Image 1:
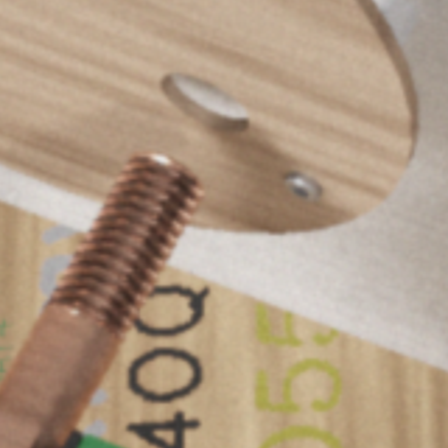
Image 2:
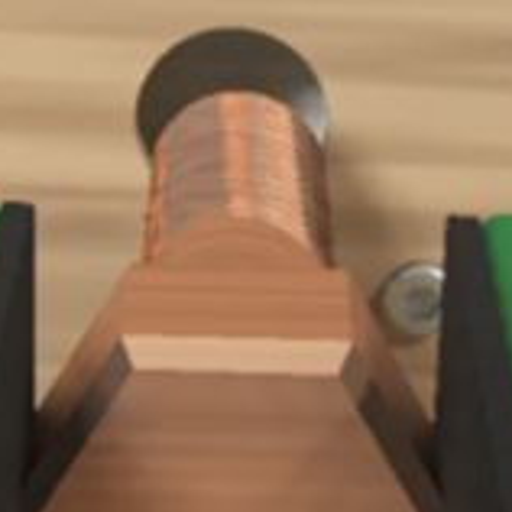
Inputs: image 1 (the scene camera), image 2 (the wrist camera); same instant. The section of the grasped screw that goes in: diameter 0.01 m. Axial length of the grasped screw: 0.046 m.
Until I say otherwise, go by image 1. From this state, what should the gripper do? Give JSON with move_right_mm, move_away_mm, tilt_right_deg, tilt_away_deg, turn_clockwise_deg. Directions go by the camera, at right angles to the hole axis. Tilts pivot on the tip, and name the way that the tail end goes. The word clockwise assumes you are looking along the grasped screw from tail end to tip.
{"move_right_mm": -0.4, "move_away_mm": 0.3, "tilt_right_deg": 0, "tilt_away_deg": 1, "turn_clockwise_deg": 0}
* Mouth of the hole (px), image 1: (204, 103)
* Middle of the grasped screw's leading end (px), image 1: (168, 174)
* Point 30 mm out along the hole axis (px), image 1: (82, 320)
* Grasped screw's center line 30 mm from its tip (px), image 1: (44, 395)
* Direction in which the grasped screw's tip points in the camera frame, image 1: [0.40, -0.75, 0.53]
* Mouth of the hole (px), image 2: (231, 121)
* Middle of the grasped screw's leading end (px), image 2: (237, 173)
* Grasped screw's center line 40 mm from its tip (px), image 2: (232, 472)
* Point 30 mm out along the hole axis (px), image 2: (223, 307)
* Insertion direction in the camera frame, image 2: [0.01, -0.37, 0.93]
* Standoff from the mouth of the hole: 10 mm
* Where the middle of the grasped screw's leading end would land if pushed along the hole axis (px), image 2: (239, 120)
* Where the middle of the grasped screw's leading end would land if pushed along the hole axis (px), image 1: (208, 104)
